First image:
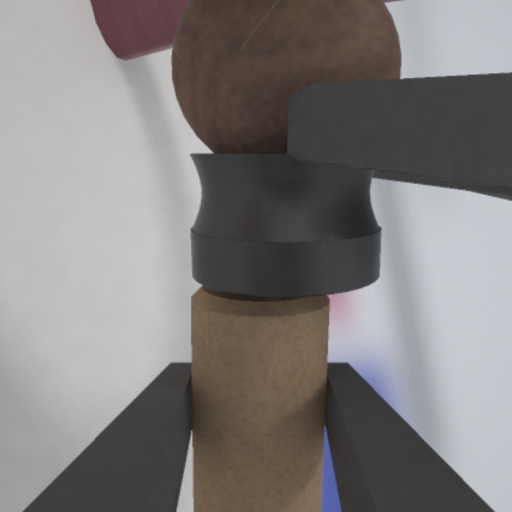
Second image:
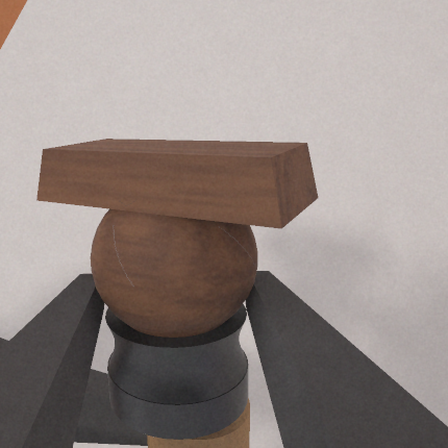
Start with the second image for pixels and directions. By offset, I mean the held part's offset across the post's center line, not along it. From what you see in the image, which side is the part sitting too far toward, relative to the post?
The left
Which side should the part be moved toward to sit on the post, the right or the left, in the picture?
right
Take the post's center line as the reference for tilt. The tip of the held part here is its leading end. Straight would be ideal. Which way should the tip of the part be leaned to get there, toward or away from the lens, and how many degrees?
Away from the lens, 2°
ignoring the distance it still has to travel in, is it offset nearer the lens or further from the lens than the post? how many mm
nearer the lens, 3.4 mm
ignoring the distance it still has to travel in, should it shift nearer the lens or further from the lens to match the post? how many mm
further from the lens, 3.4 mm
